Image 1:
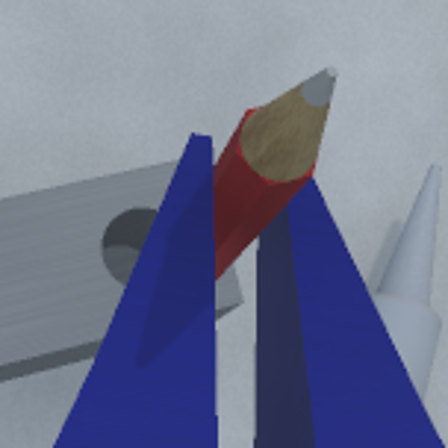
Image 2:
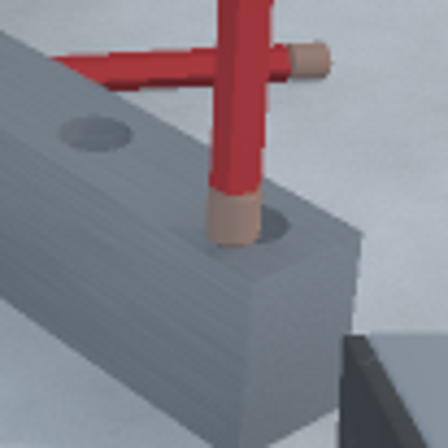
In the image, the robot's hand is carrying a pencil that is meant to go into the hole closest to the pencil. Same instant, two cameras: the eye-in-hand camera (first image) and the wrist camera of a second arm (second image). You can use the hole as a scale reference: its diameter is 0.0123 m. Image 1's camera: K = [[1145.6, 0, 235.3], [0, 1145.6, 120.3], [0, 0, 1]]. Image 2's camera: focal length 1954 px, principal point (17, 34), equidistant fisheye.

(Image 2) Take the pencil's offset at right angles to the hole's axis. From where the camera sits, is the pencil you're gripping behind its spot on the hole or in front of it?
In front

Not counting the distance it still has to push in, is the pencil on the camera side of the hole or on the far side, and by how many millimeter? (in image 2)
On the camera side, 7 mm.

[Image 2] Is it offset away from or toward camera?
Toward

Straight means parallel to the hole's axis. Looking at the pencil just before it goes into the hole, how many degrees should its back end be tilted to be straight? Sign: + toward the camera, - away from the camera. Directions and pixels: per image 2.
+2.2°

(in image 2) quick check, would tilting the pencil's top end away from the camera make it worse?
yes

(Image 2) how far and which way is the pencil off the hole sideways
2 mm left
